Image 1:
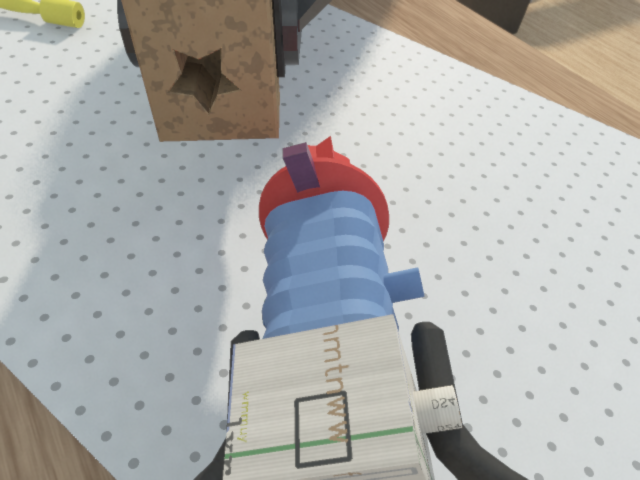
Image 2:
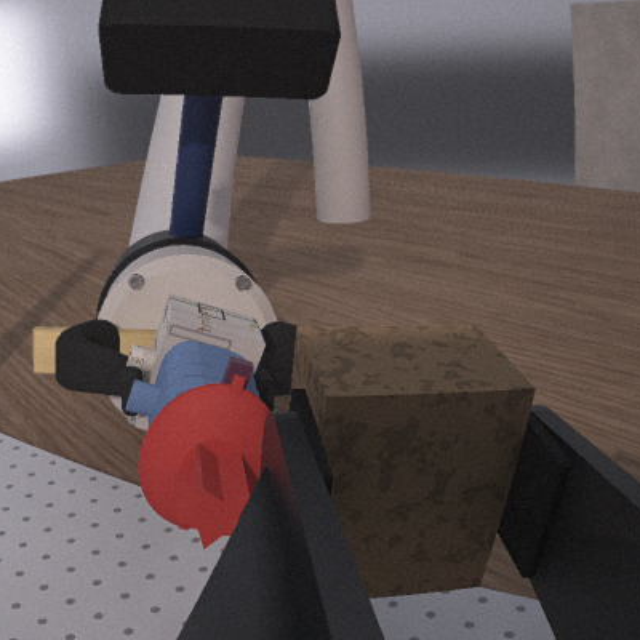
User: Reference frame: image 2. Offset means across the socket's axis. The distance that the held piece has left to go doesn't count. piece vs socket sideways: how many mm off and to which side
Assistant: 32.2 mm, left

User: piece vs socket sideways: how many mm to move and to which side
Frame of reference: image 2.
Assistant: 32.2 mm, right

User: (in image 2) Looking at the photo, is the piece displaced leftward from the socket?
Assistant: Yes

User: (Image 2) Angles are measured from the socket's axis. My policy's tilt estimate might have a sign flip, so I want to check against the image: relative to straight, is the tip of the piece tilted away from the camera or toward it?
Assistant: The tip is tilted toward the camera.

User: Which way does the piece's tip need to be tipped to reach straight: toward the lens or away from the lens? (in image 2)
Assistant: Away from the lens, by 4°.

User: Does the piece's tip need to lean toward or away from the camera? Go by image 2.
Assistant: It needs to lean away from the camera.

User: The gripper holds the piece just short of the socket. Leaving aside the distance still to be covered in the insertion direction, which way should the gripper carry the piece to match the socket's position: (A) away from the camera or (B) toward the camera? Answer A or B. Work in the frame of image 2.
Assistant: B
